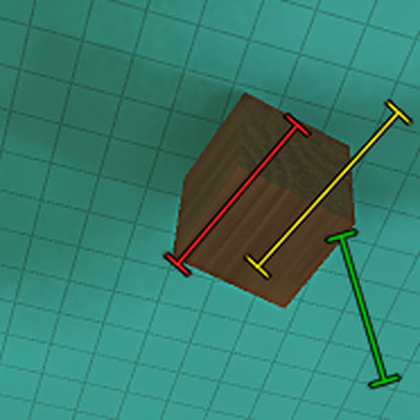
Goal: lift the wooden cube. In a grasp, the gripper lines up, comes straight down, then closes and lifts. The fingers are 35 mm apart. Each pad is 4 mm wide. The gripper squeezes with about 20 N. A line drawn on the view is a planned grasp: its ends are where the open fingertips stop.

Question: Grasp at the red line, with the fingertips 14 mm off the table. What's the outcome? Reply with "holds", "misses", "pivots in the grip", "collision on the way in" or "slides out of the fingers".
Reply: holds
